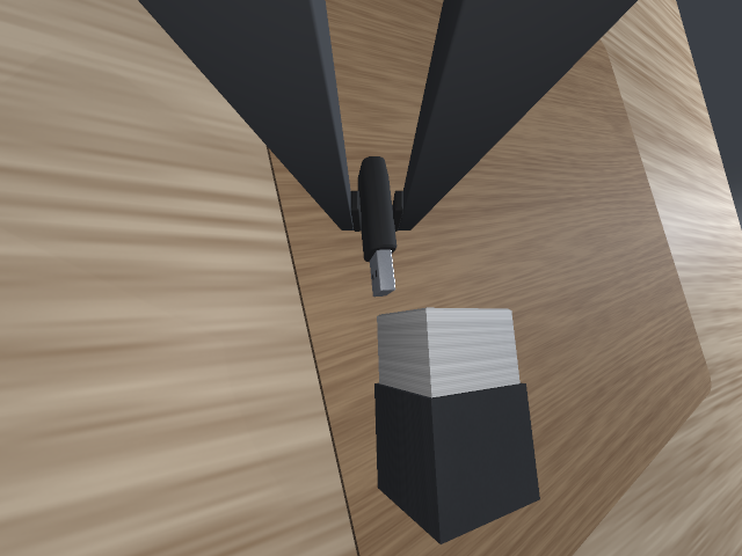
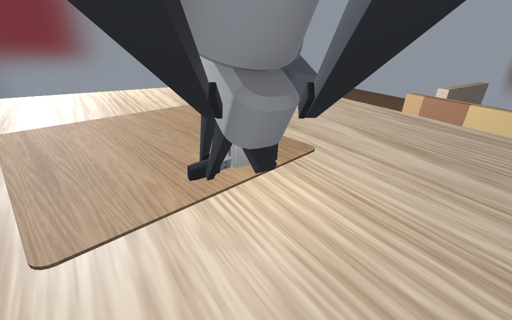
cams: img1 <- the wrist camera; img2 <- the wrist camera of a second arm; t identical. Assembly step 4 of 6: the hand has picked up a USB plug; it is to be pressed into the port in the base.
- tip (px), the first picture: (383, 293)
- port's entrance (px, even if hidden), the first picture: (425, 311)
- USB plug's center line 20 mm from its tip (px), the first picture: (377, 230)
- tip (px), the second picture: (229, 161)
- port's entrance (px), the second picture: (229, 151)
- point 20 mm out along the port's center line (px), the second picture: (210, 155)
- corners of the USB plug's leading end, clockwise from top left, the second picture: (229, 155), (231, 158), (230, 167), (228, 164)
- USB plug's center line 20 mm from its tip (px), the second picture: (210, 167)
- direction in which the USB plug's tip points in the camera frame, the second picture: [0.82, -0.25, 0.51]
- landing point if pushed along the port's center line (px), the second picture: (235, 160)
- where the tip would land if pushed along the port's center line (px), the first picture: (384, 312)
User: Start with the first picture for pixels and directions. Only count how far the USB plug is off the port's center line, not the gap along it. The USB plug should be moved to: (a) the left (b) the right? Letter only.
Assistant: b
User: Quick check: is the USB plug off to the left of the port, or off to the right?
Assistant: It's off to the left.
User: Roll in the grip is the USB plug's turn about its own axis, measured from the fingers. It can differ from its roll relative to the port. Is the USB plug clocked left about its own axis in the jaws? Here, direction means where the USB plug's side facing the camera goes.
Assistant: no
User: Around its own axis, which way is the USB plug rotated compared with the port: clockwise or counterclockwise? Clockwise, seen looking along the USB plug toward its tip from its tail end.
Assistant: clockwise
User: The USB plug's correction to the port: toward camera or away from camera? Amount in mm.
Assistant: Away from camera, 2.9 mm.
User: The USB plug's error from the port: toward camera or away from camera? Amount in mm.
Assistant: Toward camera, 2.9 mm.
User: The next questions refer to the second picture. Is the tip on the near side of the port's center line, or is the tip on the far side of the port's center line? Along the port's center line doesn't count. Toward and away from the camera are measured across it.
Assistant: near side
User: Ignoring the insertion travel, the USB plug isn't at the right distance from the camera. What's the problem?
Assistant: It's too close to the camera.
